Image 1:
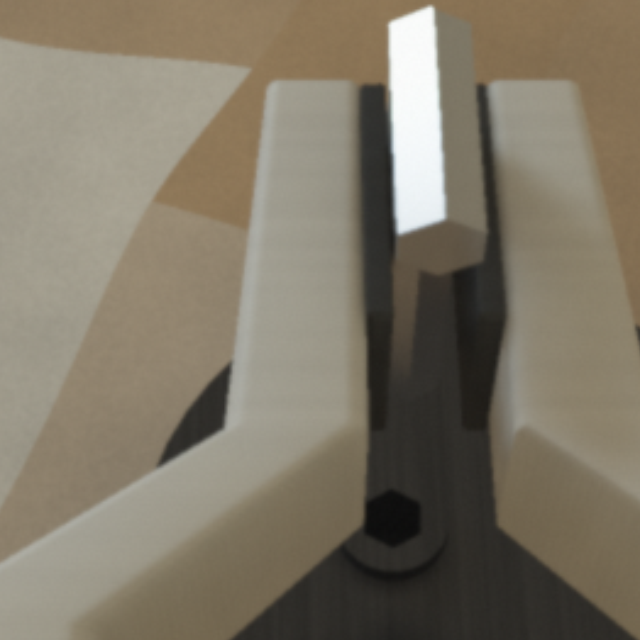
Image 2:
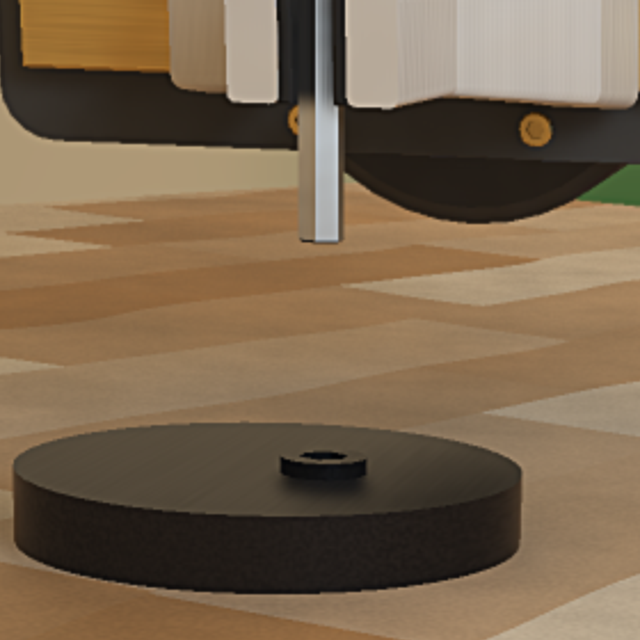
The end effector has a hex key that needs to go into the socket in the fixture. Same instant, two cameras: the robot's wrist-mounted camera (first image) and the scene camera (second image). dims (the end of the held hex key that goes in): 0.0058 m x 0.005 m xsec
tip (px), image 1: x=406, y=373
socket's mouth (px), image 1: x=392, y=518
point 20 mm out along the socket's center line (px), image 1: x=395, y=416
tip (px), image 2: x=321, y=241
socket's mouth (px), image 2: x=323, y=455
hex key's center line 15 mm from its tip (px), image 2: x=321, y=121
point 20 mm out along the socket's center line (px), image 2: x=326, y=300
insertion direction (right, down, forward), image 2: [-0.07, 0.98, 0.21]
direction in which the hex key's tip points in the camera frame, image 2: [-0.05, 0.98, 0.20]
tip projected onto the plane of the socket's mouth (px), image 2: x=318, y=455
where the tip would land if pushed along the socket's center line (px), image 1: x=399, y=519
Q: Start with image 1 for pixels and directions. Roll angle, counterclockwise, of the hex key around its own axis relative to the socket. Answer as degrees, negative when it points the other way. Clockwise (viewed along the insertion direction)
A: 0
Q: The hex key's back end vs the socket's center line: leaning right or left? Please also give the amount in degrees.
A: right, 1°
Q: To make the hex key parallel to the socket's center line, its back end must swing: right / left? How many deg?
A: left, 1°
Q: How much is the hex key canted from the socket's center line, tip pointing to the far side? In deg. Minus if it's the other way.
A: 1
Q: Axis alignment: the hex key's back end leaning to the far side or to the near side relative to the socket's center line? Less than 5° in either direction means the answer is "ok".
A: ok
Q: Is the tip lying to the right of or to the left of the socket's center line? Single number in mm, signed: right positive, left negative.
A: 1
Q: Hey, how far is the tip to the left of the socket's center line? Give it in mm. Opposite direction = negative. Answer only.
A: -1
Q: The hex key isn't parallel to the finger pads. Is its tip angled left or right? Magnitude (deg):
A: 0°
